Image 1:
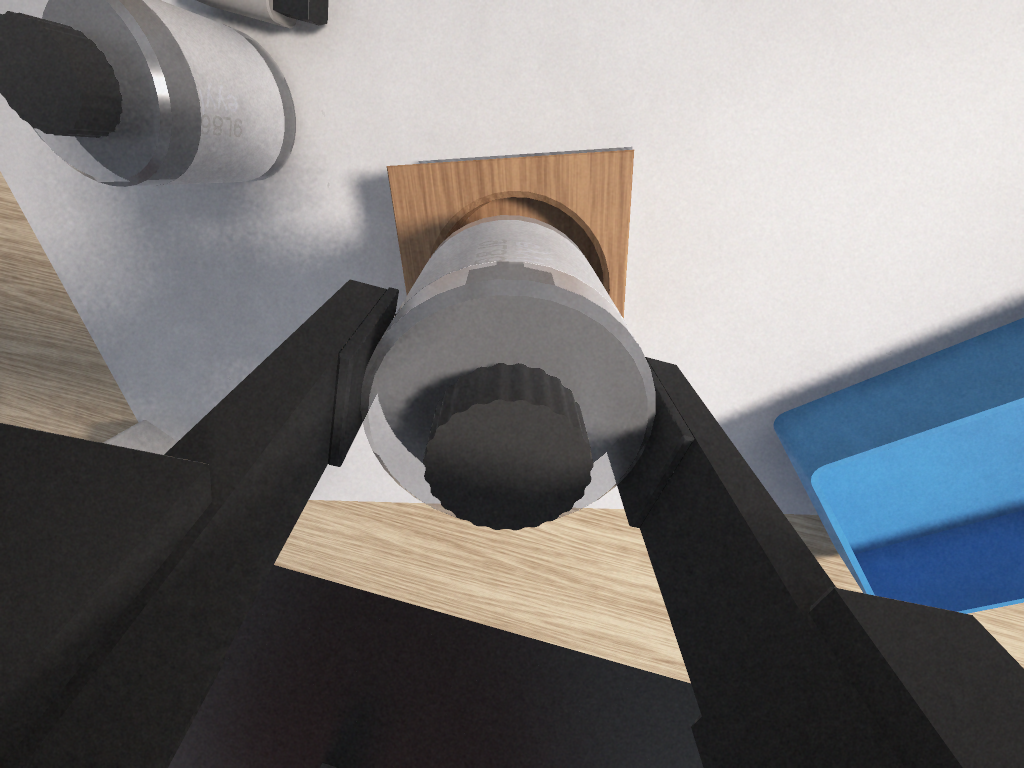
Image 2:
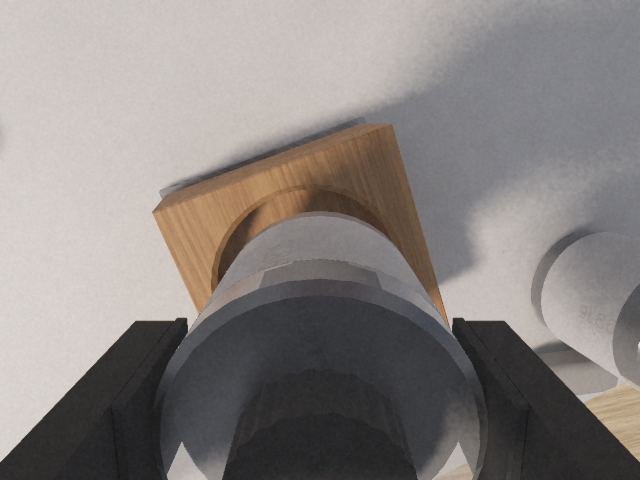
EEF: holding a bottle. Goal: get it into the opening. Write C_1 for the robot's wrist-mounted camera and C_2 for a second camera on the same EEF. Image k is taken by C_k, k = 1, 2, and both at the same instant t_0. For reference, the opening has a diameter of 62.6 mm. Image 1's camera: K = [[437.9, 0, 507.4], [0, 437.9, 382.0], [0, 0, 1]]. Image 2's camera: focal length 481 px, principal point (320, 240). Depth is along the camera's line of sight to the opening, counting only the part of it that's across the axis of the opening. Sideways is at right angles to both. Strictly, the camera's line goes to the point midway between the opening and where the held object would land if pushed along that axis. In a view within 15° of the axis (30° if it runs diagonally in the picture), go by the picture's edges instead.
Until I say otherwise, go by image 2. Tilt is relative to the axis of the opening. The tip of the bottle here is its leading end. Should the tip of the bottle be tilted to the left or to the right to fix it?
The tip should be tilted to the left.
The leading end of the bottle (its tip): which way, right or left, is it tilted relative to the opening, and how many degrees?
Right, 9°
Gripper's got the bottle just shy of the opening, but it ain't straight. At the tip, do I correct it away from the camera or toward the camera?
Toward
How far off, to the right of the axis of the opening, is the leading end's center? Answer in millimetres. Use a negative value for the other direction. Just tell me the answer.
-1
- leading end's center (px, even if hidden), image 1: (508, 307)
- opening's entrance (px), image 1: (515, 291)
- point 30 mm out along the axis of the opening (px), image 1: (499, 316)
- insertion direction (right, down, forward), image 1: [0.18, -0.44, 0.88]
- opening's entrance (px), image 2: (311, 282)
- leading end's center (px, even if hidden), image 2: (320, 303)
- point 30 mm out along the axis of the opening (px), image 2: (330, 316)
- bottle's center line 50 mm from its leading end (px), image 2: (320, 393)
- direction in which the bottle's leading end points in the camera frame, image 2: [0.00, -0.23, 0.97]
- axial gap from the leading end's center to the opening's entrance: 20 mm
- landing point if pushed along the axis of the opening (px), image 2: (309, 282)
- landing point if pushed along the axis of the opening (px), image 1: (517, 291)
